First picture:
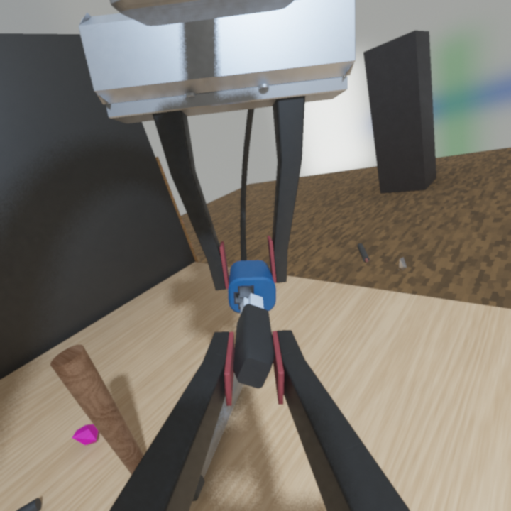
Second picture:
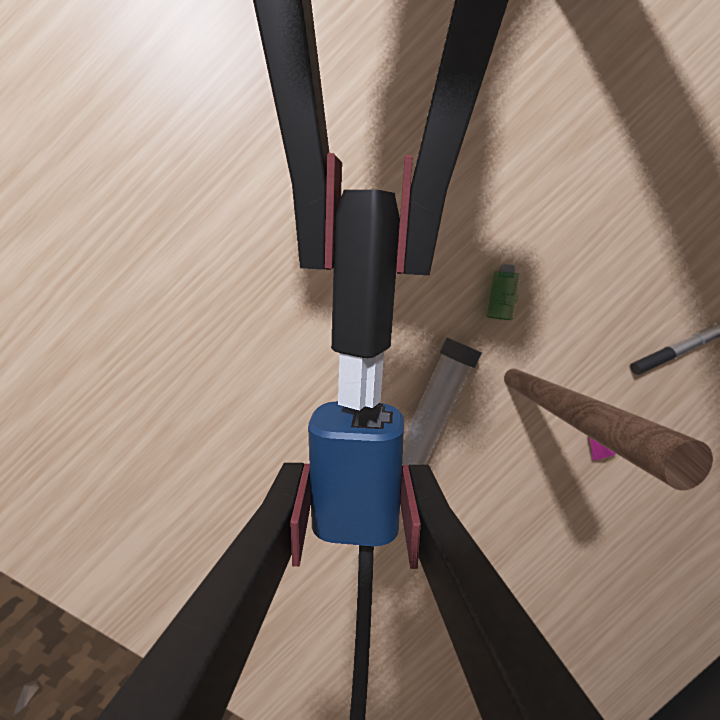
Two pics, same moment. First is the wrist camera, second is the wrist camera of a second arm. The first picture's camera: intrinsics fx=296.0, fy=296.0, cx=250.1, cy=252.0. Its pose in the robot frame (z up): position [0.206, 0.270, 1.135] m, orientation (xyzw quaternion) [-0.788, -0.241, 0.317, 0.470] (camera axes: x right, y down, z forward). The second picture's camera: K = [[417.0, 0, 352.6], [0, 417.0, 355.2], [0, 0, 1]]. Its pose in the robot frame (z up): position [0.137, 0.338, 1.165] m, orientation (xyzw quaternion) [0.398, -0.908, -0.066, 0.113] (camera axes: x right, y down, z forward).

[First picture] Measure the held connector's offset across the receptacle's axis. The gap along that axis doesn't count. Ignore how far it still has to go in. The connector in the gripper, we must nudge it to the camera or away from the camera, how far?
To the camera, 3 mm.
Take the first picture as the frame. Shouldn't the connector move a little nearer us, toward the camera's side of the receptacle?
Yes
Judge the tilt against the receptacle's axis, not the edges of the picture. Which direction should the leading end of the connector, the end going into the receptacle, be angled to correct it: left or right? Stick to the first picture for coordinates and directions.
left
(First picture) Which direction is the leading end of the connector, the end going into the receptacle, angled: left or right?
right
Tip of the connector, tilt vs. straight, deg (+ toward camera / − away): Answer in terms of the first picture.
2°
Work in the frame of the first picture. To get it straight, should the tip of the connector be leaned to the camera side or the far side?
Lean it 2° to the far side.
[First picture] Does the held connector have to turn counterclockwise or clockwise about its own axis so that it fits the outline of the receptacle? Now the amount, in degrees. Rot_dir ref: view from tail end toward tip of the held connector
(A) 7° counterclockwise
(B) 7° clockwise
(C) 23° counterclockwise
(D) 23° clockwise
C
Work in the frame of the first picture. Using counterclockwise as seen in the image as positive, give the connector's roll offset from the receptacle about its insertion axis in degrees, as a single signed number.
-23
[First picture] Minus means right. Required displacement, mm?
3 mm
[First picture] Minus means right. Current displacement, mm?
-3 mm
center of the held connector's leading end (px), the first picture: (252, 304)
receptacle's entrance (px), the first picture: (246, 297)
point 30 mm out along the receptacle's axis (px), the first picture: (248, 324)
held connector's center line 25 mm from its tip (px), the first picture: (253, 329)
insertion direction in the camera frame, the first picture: [-0.04, -0.24, 0.97]
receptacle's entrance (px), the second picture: (368, 416)
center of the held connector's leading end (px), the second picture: (358, 400)
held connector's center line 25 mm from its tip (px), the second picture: (363, 312)
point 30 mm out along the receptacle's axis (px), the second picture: (370, 308)
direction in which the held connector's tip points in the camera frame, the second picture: [-0.04, 0.95, 0.31]
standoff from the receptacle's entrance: 3 mm
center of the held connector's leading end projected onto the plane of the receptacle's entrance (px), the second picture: (358, 411)
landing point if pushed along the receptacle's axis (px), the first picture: (252, 302)
